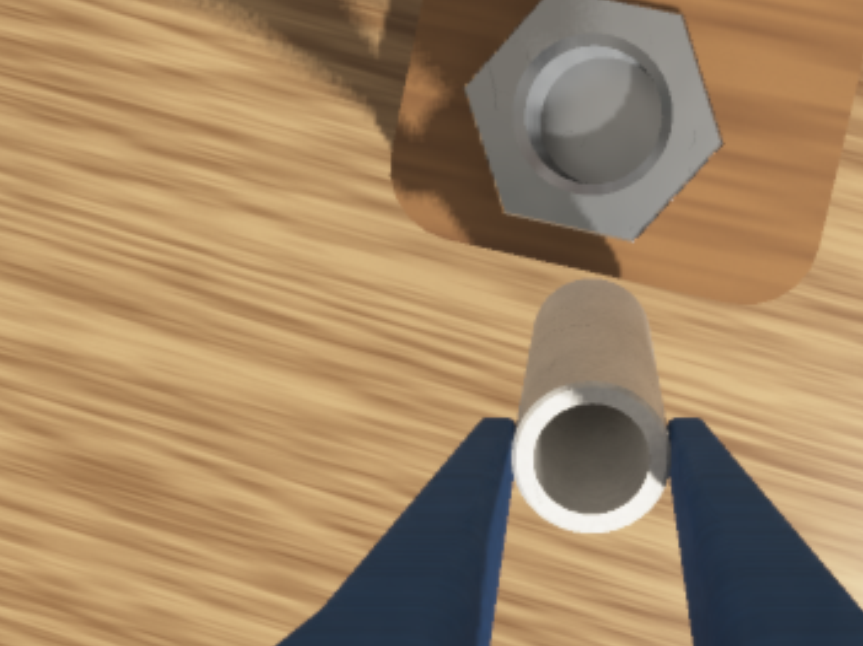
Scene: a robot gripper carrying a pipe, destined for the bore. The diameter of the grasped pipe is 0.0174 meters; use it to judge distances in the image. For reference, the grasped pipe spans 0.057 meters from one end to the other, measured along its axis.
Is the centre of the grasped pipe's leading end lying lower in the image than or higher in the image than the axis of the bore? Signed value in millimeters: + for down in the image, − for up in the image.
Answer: 34
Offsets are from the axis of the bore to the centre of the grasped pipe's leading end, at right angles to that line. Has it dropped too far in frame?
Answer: Yes
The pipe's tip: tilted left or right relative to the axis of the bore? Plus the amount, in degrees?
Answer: left, 6 degrees
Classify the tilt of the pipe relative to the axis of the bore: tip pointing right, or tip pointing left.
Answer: left
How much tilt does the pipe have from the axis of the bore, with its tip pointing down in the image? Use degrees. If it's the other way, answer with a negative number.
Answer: -8
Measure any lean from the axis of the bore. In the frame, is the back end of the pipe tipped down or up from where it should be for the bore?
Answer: down
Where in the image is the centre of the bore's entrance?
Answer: (591, 114)
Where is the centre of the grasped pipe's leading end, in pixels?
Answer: (591, 335)
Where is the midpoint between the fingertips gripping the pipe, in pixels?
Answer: (591, 440)
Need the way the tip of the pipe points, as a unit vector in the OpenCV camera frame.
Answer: [0.00, -0.21, 0.98]
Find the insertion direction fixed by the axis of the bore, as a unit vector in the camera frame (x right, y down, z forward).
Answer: [0.11, -0.07, 0.99]
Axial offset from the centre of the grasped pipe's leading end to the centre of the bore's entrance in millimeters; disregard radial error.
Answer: Unclear when looking along the axis: probably 1 to 24 mm. A look from the side would settle it.
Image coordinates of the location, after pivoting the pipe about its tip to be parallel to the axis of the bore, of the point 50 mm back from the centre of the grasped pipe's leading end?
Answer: (543, 377)
